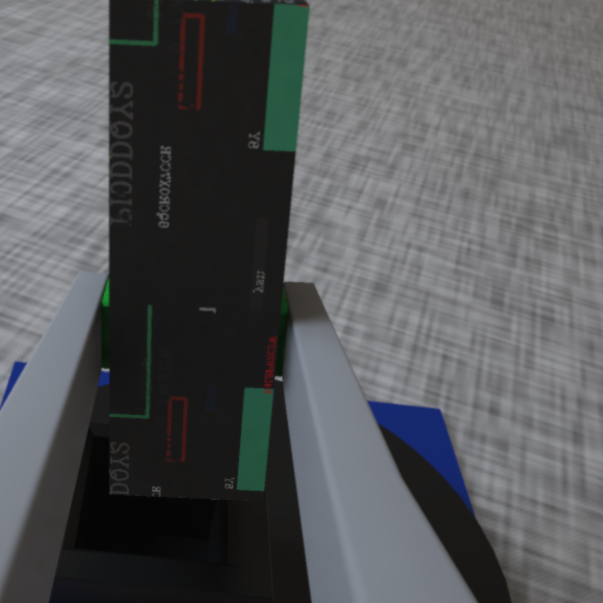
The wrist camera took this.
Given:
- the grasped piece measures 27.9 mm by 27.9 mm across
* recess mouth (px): (157, 488)
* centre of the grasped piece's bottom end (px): (188, 452)
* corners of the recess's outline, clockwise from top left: (94, 429), (228, 443), (229, 557), (74, 541)
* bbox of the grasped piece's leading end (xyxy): [112, 411, 260, 501]
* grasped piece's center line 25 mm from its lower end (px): (193, 341)
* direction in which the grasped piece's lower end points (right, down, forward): [-0.04, 0.91, 0.41]
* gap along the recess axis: 13 mm
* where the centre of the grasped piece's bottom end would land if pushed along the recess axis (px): (180, 497)
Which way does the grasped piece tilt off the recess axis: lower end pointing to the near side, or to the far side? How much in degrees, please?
10 degrees to the near side
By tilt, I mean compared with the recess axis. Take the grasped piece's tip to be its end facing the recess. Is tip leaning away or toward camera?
toward
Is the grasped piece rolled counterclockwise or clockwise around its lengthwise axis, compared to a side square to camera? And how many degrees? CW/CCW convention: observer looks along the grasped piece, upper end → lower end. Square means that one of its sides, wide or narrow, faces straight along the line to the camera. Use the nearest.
0 degrees
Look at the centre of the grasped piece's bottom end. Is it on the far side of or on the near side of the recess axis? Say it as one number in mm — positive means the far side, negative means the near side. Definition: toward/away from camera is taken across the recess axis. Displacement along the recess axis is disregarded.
-1
